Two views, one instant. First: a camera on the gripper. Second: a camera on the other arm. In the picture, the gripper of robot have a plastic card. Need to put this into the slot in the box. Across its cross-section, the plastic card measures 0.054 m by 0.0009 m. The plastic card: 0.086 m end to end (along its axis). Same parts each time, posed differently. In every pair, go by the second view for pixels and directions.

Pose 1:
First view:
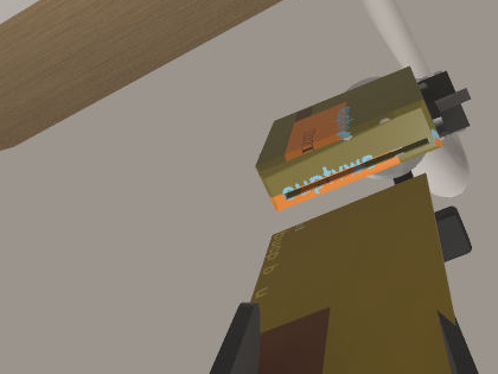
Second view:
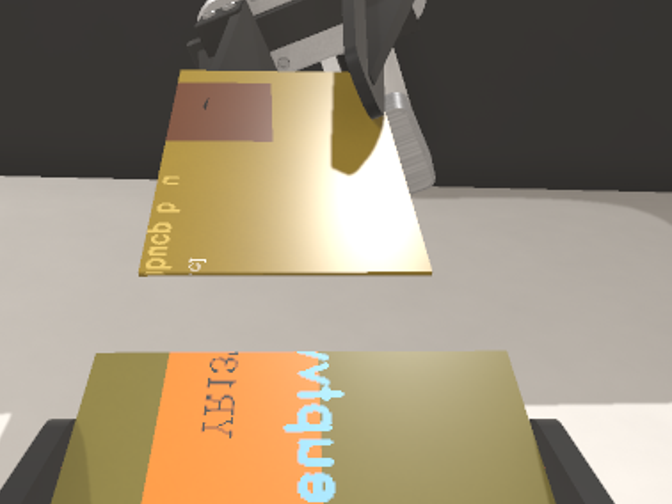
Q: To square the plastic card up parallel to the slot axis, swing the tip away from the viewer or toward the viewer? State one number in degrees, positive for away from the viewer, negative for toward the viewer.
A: 0
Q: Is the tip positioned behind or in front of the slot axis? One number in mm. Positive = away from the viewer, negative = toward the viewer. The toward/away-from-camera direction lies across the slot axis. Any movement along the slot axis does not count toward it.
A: -2
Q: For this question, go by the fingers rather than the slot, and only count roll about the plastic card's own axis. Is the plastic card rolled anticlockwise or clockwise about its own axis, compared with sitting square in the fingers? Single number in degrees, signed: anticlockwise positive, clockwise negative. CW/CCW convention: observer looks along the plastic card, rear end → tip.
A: 25
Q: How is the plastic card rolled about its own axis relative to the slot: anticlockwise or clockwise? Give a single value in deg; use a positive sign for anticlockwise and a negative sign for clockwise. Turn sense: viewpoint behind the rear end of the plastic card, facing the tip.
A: 2

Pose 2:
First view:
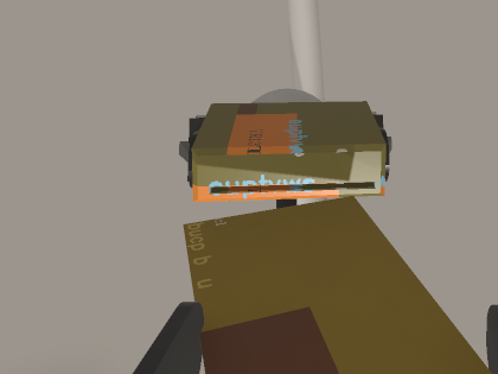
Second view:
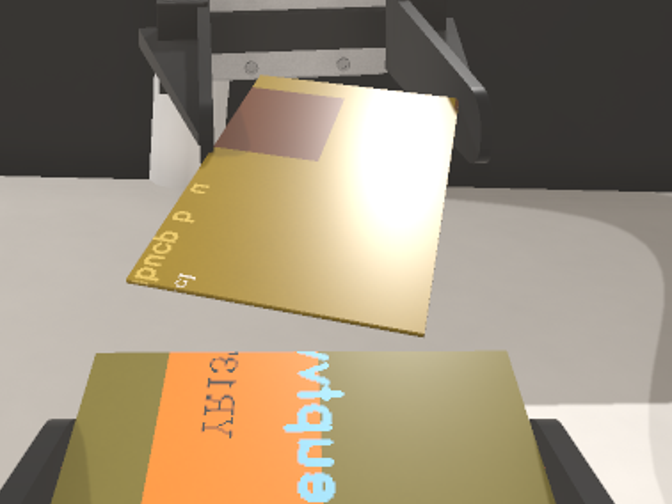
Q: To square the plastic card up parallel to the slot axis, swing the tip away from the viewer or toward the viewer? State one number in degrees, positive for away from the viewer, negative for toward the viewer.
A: -1
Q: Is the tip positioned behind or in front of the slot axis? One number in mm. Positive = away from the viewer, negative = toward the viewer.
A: -1
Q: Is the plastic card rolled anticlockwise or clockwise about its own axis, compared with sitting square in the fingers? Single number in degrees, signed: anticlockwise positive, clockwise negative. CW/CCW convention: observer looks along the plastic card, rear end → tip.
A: 0
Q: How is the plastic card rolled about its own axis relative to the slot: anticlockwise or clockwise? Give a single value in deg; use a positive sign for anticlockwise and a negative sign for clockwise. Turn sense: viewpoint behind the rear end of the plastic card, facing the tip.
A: 0

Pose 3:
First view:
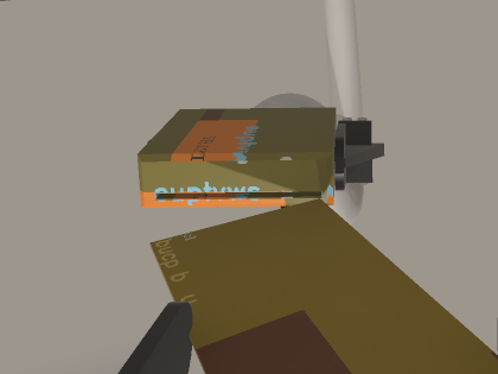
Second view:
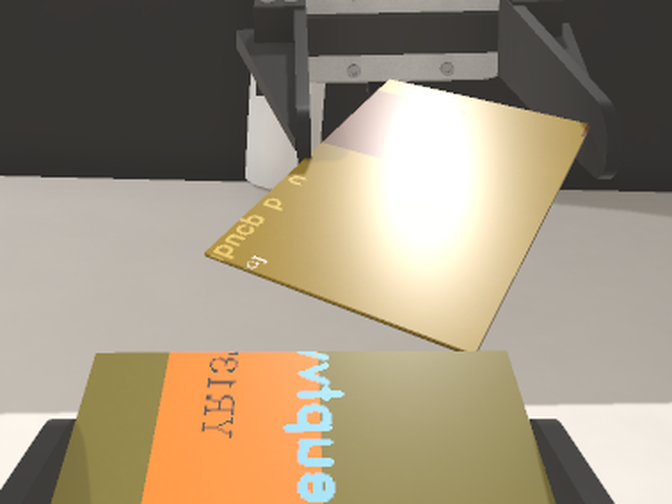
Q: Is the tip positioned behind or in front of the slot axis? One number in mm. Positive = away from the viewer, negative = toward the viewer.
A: -1
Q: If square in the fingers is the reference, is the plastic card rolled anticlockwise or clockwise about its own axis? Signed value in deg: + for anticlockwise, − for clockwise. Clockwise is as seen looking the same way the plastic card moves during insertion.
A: 0
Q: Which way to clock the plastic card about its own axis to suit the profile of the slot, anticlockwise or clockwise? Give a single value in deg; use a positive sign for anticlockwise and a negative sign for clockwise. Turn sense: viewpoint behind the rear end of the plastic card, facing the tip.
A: 1

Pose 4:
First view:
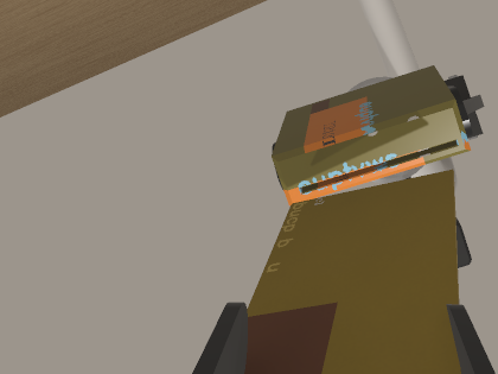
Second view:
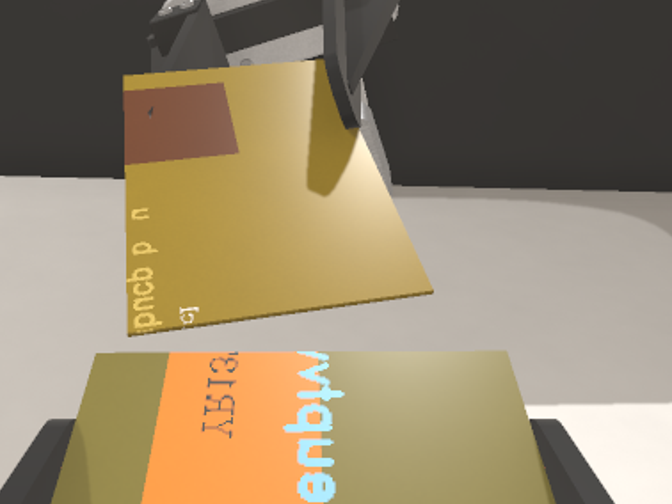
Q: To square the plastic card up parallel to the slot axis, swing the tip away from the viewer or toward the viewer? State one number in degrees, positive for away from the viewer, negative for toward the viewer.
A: -5
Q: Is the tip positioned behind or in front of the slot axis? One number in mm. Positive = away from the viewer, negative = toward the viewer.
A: -1
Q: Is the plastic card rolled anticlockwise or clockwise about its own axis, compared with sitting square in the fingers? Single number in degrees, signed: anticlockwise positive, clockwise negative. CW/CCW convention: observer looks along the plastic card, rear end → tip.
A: 20
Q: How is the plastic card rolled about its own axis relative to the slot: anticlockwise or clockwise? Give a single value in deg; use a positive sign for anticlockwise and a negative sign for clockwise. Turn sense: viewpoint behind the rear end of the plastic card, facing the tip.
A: 0

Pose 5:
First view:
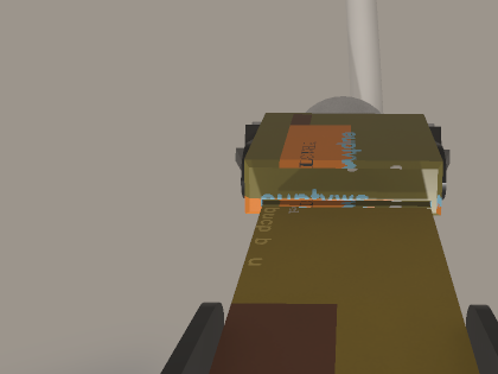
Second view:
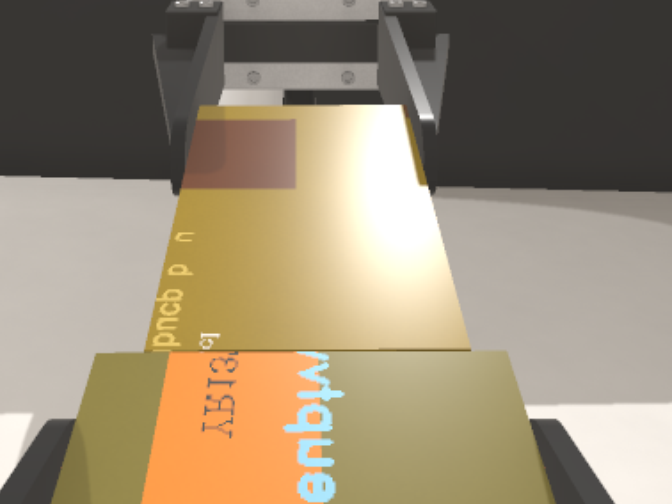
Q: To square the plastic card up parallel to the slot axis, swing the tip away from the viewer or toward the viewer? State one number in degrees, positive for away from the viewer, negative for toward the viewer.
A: 0
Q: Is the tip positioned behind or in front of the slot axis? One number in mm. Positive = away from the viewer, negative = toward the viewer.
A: 0
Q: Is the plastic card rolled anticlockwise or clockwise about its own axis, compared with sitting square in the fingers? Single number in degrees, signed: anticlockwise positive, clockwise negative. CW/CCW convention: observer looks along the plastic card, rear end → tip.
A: 0
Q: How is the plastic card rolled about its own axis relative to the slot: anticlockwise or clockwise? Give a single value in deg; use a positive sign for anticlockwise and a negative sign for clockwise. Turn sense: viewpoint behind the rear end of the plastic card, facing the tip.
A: 0

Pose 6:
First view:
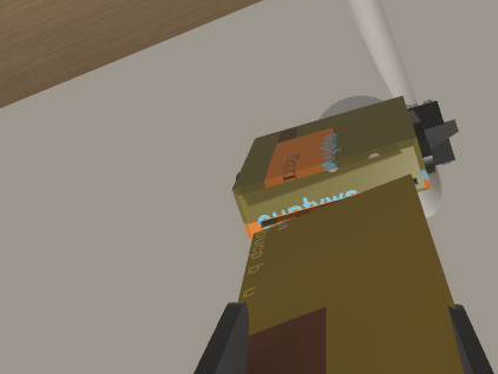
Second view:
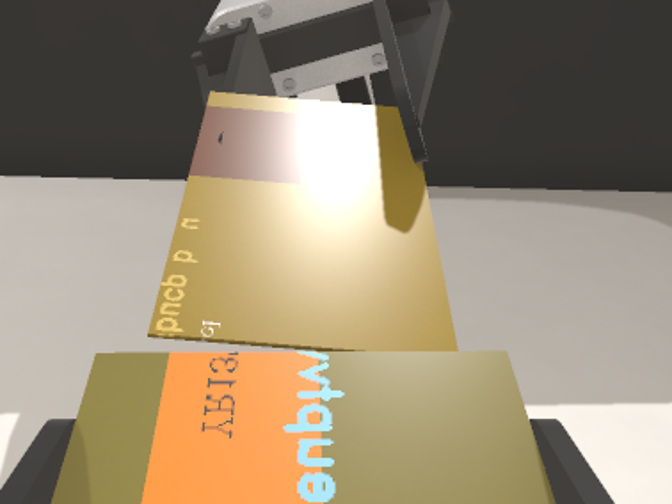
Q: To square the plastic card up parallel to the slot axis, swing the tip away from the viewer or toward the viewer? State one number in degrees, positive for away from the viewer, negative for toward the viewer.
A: -2
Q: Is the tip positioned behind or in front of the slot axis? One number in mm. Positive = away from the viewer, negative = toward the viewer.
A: 4
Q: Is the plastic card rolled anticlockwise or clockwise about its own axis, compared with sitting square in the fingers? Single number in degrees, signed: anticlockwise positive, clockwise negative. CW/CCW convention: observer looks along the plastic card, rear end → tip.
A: 22
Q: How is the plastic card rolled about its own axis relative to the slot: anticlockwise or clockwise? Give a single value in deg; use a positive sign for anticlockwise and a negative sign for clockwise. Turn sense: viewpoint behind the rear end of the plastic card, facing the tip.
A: 5
